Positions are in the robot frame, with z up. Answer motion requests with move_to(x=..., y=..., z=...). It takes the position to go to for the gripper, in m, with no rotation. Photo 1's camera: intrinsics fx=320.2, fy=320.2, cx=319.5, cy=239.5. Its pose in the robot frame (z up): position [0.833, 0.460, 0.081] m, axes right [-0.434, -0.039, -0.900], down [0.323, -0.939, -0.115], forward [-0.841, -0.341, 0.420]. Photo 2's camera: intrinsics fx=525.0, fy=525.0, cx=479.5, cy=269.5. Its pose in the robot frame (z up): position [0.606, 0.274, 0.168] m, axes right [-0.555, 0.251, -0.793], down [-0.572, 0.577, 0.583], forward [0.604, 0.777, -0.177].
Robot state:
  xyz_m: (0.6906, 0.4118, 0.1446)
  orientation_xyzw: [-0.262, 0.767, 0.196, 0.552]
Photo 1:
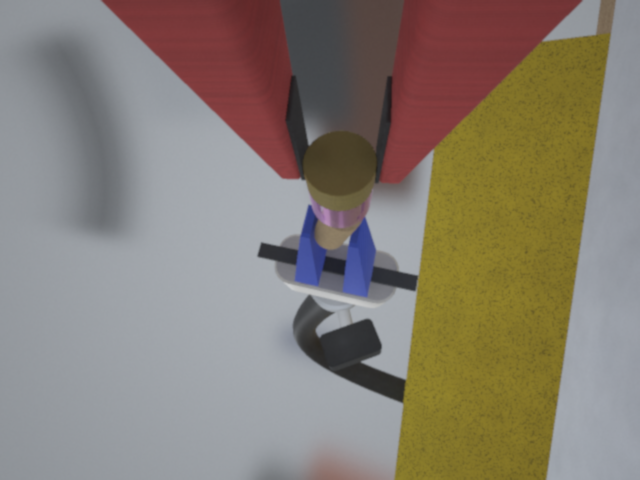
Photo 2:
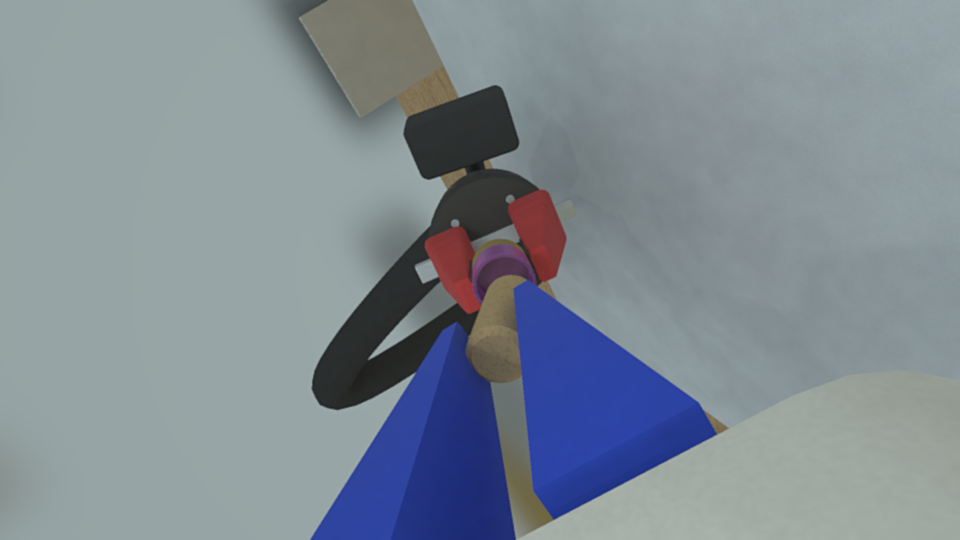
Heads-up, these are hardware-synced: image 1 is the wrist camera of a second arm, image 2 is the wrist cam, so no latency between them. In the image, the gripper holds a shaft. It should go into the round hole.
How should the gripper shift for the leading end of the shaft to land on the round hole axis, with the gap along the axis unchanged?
move_to(x=0.6920, y=0.4107, z=0.1457)
